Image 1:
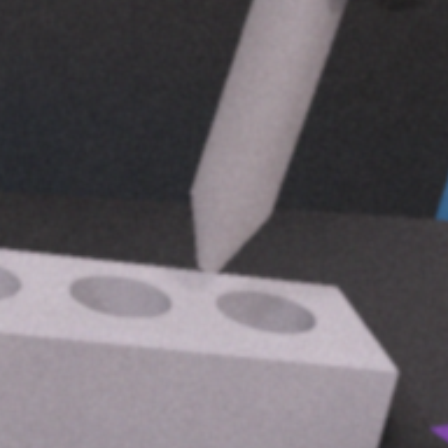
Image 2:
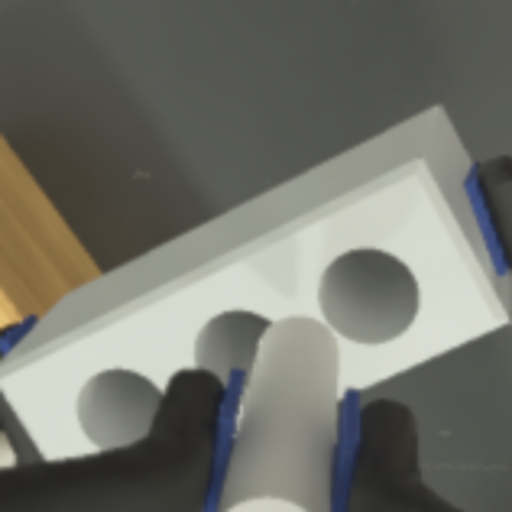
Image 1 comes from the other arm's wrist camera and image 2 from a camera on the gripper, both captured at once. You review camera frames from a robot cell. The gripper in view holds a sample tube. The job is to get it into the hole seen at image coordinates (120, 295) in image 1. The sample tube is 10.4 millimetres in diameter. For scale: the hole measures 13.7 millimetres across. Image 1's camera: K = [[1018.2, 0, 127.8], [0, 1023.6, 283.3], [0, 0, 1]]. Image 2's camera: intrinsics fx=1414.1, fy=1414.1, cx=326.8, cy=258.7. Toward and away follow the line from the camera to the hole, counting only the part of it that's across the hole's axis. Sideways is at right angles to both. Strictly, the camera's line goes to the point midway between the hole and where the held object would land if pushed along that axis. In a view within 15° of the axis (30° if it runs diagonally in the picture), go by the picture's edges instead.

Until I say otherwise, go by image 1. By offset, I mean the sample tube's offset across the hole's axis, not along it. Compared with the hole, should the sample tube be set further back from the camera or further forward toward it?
Further forward

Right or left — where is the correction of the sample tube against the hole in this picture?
Left

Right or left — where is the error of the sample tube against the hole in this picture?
Right

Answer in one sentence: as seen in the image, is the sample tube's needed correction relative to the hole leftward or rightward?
Its needed correction is leftward.

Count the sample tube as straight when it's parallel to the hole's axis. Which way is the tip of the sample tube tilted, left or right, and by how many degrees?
Left, 7 degrees

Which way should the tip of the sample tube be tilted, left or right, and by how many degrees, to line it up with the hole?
Right, 7 degrees
